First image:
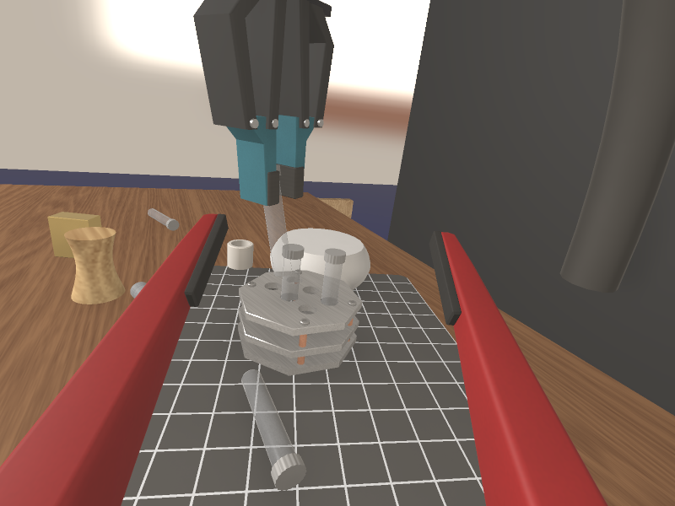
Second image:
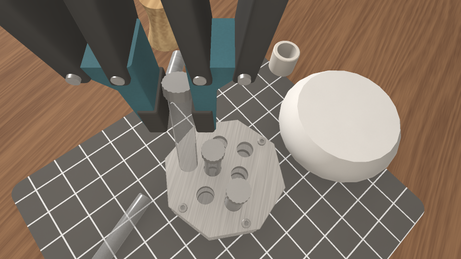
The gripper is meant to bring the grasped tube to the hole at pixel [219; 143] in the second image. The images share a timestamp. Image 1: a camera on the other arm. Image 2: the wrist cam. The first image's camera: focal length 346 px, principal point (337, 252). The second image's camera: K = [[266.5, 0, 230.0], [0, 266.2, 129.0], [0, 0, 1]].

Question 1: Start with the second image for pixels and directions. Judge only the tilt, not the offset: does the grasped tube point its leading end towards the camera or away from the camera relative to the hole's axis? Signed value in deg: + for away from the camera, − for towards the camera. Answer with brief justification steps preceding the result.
If it were straight, the grasped tube would be seen about 18° from end-on
It's seen about 33° from end-on
Its top leans 33 - 18 = 15° away from the camera, so its leading end points towards the camera
Answer: -15
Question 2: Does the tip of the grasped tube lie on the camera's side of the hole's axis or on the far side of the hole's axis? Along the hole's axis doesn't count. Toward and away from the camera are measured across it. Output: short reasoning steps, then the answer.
The second image: leading end at (188, 164), hole at (219, 143)
The first image: leading end at (283, 274), hole at (273, 286)
Let g be the gap along the axis, d the offset away from the second image's camera, and s the offset to the right in the second image
s ≈ -22.7 mm
In the second image it looks -15.7 mm out along the axis: 0.38 g + 0.92 d + 0.13 s = -15.7
In the first image it looks 8.1 mm out along the axis: 0.89 g + 0.26 d + 0.36 s = 8.1
Solving: g = 25.4 mm, d = -24.3 mm
Answer: Camera's side
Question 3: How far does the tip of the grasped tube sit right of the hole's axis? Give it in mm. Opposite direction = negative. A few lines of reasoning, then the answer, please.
Leading end at (188, 164), hole at (219, 143)
Gap along the axis ≈ 25.6 mm
Pushed straight in, it lands at (191, 175)
Its miss has a component of 29.5 px left
Scale that way ≈ 1.3 px/mm
Offset = 29.5 / 1.3 = 22.7 mm
Answer: -22.7
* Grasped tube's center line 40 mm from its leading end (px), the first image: (274, 215)
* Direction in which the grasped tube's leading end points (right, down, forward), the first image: [0.10, 0.97, 0.23]
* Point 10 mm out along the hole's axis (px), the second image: (219, 138)
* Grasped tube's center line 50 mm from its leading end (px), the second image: (182, 113)
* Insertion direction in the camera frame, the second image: [-0.07, 0.42, 0.90]
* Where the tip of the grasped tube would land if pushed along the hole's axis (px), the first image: (281, 307)
